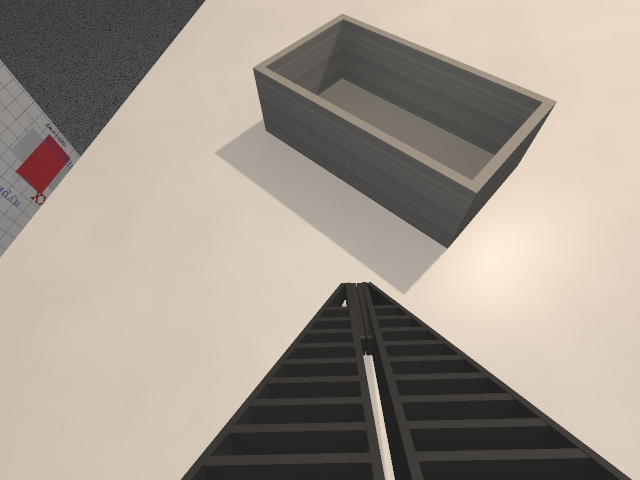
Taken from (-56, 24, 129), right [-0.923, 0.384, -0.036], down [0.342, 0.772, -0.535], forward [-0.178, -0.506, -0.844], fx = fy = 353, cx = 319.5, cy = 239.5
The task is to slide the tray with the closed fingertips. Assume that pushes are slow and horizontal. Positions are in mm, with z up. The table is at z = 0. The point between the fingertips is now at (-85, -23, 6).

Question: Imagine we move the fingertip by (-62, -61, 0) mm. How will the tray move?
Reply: It slides, and turns counterclockwise by about 30° (seen from above).
